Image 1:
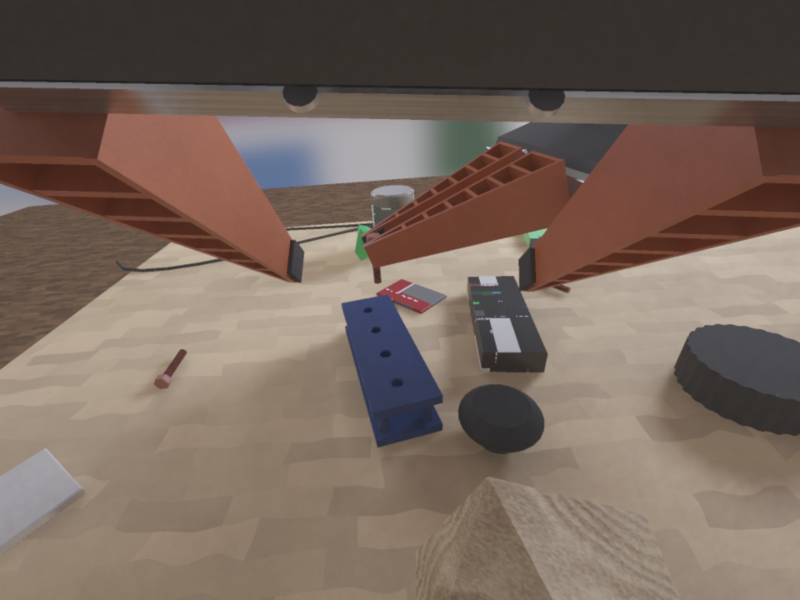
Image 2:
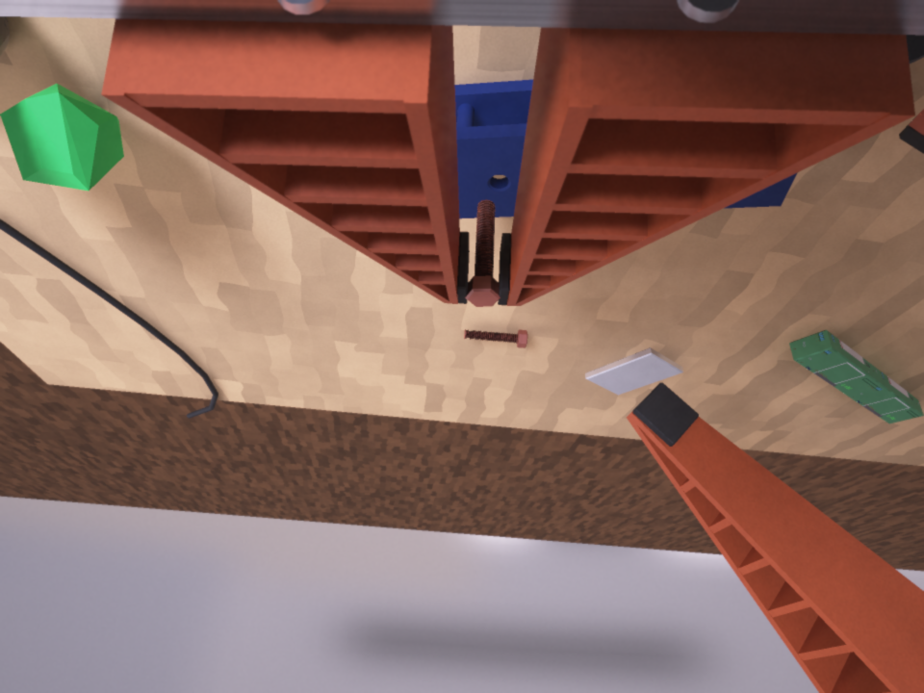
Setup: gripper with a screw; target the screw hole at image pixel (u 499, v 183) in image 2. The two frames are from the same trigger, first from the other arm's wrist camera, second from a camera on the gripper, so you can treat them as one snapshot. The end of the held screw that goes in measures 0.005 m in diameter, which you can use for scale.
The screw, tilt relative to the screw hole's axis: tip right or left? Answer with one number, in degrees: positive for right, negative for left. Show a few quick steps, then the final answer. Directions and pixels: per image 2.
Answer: Tip at (486, 205)
30 mm back along its center line: (483, 295)
If it were straight, that would be at (483, 295)
The difference has a component of 0.0 px right
At about 3.99 px/mm, that's 0.0 / 3.99 = 0.0 mm
Its tail end leans asin(0.0 / 30) = 0° that way
So: 0
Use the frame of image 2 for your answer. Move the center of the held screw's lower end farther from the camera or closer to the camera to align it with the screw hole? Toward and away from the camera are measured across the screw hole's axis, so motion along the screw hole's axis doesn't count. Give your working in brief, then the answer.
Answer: Image 2: tip at (486, 205), screw hole at (499, 183)
Image 1: tip at (377, 282), screw hole at (367, 309)
Let g be the gap along the axis, d the offset away from image 2's camera, and s the offset to the right in image 2
s ≈ -3.5 mm
In image 2 it looks 6.0 mm out along the axis: 0.71 g + 0.7 d + 0.01 s = 6.0
In image 1 it looks 8.3 mm across the axis (right is positive): -1.0 d + 0.06 s = 8.3
Solving: g = 16.9 mm, d = -8.5 mm
So: farther
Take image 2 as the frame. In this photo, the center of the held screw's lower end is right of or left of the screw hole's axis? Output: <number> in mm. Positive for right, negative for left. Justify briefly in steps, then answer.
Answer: Tip at (486, 205), screw hole at (499, 183)
Gap along the axis ≈ 16.8 mm
Pushed straight in, it lands at (487, 161)
Its miss has a component of 11.8 px left
Scale that way ≈ 3.39 px/mm
Offset = 11.8 / 3.39 = 3.5 mm
So: -3.5
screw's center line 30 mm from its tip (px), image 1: (373, 236)
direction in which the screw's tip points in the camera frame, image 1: [0.07, 0.85, 0.52]
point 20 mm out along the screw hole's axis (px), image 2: (497, 234)
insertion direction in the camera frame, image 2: [0.06, -0.86, 0.50]
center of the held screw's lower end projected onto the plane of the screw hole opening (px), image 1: (380, 305)
